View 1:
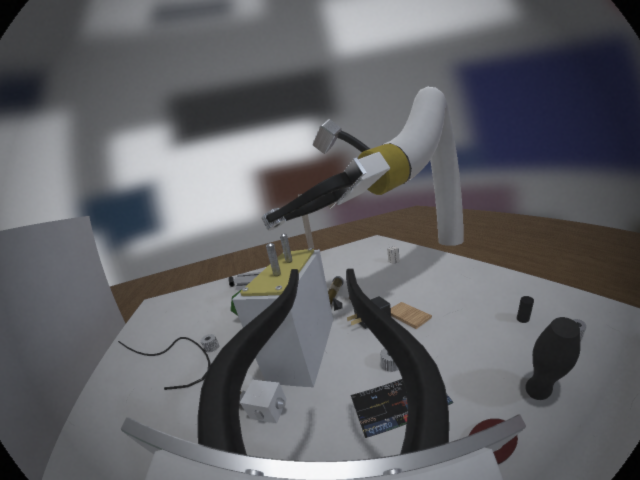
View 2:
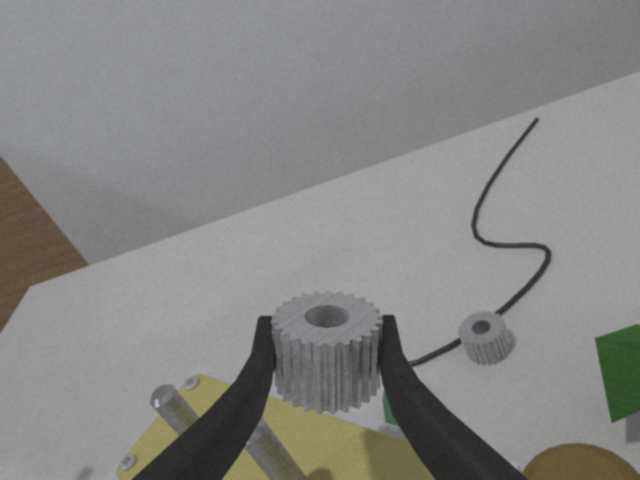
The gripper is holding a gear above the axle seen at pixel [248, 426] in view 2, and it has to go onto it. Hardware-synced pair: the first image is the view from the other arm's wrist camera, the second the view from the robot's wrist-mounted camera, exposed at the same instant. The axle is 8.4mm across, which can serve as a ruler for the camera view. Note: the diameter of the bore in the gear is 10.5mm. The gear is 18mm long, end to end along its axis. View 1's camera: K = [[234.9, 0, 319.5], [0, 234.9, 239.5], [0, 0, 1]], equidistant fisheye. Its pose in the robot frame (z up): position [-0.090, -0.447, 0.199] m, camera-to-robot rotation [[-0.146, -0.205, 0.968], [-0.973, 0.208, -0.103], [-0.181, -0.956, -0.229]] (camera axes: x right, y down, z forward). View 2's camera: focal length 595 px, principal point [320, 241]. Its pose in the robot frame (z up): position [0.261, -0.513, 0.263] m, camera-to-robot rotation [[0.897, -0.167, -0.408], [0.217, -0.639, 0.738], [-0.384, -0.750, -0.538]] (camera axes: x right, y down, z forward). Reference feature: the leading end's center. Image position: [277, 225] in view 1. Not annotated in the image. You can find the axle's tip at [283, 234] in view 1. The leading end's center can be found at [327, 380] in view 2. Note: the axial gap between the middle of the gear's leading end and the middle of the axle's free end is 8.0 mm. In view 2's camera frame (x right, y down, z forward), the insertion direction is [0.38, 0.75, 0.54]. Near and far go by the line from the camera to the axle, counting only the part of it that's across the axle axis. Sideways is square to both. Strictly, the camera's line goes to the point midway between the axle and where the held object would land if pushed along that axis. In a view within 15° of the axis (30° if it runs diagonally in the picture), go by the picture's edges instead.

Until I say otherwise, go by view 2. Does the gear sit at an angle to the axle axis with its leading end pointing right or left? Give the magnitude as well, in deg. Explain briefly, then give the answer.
Leading end at [327, 380]
10 mm back along its center line: [327, 345]
If it were straight, that would be at [311, 353]
The difference has a component of 18.3 px right
At about 4.28 px/mm, that's 18.3 / 4.28 = 4.3 mm
Its tail end leans asin(4.3 / 10) = 25° that way, so its leading end points left
=> 25 degrees left
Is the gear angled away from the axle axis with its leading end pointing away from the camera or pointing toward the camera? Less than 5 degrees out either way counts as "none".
none
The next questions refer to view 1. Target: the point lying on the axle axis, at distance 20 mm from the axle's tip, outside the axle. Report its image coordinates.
[279, 217]
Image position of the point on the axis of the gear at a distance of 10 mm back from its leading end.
[273, 218]
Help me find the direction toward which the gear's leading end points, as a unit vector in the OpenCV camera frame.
[0.50, 0.86, -0.05]
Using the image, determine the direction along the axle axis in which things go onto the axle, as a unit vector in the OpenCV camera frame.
[0.18, 0.96, 0.23]
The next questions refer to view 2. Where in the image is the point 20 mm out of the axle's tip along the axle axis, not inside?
[211, 377]
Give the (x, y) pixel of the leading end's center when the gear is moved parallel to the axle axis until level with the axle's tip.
[339, 400]
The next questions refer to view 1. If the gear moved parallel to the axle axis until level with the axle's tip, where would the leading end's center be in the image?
[278, 231]
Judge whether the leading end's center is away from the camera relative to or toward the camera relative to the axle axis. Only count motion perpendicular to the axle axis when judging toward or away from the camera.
away
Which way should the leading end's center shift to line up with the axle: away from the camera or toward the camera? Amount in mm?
24.8 mm toward
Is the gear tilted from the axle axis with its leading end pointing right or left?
right
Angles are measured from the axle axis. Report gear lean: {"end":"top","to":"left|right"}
{"end":"top","to":"left"}
